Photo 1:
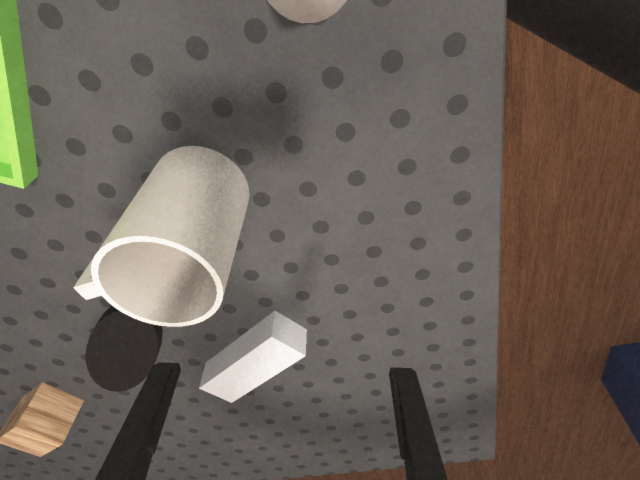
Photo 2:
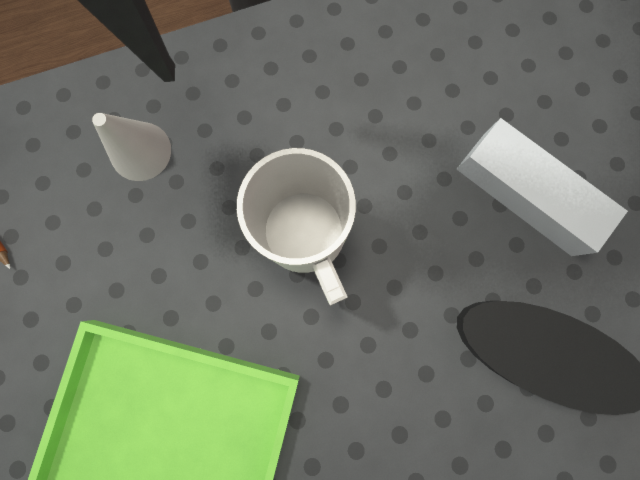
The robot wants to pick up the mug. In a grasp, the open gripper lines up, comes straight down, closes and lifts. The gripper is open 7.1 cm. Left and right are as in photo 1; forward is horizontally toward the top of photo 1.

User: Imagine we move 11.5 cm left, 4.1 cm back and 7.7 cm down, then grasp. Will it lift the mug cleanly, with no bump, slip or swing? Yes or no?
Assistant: No

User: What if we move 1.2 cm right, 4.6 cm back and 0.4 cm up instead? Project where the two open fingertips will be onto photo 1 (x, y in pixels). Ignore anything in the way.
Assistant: (231, 440) and (407, 444)

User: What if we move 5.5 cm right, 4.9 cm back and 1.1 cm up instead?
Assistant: (339, 461) and (518, 465)
